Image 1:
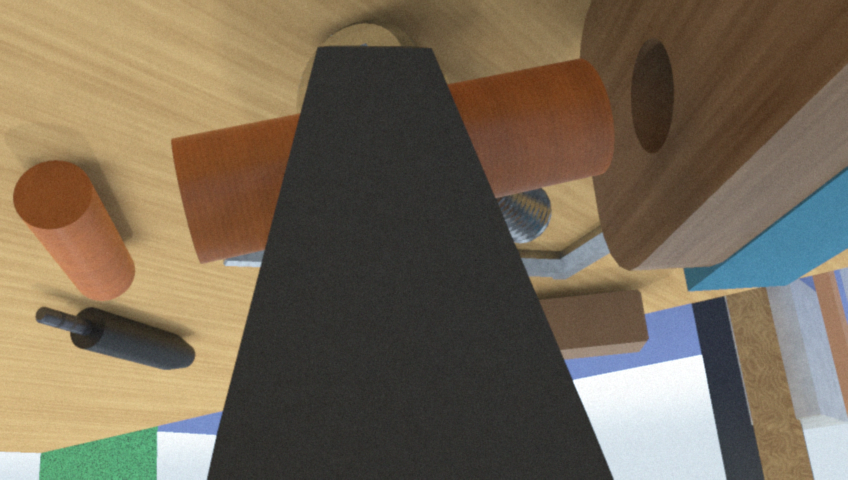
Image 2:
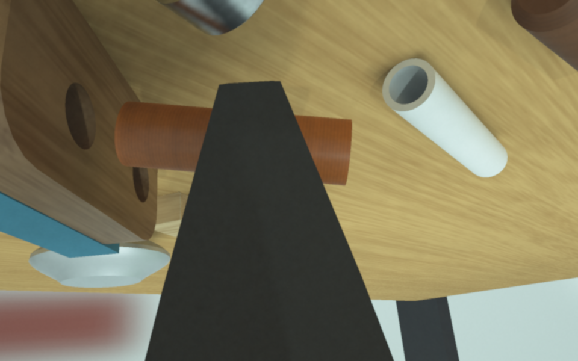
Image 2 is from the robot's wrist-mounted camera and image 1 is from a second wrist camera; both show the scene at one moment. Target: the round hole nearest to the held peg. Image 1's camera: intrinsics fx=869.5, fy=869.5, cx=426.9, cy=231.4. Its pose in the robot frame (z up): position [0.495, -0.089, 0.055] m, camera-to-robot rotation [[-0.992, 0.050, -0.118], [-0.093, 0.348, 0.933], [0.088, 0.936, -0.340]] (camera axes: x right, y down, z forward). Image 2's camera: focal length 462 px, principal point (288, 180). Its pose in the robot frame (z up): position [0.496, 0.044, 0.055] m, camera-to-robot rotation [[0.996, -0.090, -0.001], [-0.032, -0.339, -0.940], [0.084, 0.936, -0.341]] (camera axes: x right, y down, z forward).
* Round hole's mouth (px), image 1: (651, 96)
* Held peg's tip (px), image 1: (587, 117)
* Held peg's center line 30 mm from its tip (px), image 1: (250, 188)
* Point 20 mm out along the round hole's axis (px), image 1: (436, 103)
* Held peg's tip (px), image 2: (128, 133)
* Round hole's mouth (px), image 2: (81, 116)
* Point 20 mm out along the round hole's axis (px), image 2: (206, 105)
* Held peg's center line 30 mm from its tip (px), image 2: (315, 149)
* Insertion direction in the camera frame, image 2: [-1.00, 0.09, 0.00]
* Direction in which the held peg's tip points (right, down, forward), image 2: [-0.99, -0.09, 0.05]
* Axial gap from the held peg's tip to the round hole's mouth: 7.0 mm
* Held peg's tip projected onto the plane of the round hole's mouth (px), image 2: (85, 137)
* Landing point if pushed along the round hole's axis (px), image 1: (663, 114)
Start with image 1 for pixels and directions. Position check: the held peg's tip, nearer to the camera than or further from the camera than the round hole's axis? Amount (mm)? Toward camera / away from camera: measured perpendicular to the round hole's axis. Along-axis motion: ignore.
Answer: Nearer, 3.0 mm
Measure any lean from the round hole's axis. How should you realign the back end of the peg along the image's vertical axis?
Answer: Tilt it up
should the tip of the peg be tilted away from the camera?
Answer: no
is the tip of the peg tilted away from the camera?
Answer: yes
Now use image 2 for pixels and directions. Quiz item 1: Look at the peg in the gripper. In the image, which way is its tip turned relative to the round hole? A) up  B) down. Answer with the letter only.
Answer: A
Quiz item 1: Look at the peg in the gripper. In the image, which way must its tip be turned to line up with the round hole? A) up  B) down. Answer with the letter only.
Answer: B
